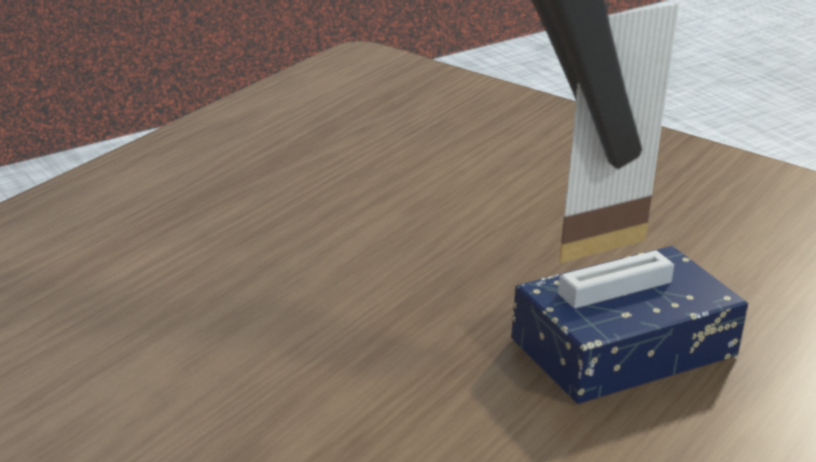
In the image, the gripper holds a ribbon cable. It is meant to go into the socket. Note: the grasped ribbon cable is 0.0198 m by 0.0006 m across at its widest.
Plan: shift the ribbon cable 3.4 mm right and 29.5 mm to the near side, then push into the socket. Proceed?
Not yet. That move goes the wrong way. Shift the ribbon cable 3.4 mm right and 29.5 mm to the far side. Then guide it straight in.
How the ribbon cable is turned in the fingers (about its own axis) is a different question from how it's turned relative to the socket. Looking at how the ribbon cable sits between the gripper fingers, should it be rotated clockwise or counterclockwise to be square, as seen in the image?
Clockwise
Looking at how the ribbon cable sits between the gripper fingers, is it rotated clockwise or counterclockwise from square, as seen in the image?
Counterclockwise
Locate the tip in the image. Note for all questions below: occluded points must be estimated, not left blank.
(602, 250)
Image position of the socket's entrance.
(617, 268)
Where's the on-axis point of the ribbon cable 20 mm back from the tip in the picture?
(614, 157)
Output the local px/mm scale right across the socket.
4.6
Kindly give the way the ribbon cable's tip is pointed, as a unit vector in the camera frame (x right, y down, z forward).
[-0.02, 0.85, 0.52]
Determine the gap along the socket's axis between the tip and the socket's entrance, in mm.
20.9 mm
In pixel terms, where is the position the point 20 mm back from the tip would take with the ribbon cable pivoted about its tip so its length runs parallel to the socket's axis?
(614, 157)
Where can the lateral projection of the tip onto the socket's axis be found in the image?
(628, 183)
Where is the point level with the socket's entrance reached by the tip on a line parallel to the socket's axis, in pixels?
(591, 340)
